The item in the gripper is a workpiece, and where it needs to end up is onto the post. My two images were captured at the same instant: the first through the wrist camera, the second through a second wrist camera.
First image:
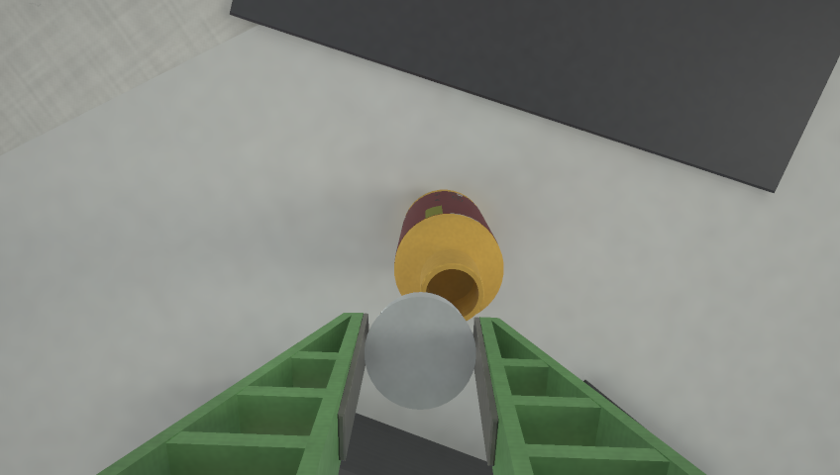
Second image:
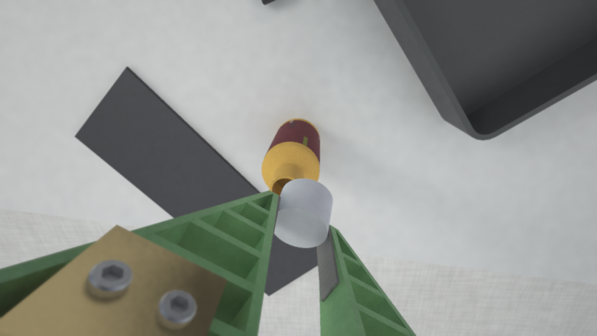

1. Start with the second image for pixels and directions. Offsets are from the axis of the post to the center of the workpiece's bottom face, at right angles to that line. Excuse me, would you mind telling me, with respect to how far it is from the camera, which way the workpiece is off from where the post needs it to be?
Too near the camera

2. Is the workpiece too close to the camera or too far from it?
Too close

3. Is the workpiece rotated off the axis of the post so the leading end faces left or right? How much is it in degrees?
6.2° right

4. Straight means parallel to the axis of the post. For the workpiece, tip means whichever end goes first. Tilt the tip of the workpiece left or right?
Left

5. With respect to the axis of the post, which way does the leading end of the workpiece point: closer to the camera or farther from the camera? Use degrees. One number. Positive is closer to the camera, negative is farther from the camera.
14.6
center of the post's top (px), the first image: (452, 294)
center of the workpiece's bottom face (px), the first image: (420, 340)
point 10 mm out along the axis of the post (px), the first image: (454, 313)
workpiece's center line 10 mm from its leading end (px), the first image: (420, 349)
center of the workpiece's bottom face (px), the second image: (307, 198)
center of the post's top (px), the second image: (285, 190)
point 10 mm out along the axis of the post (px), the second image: (282, 205)
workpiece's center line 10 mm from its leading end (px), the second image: (300, 220)
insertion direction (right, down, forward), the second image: [0.07, -0.41, 0.91]
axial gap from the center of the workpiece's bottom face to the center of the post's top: 8.1 mm
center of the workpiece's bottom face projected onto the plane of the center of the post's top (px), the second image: (308, 186)
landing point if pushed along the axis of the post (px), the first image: (421, 322)
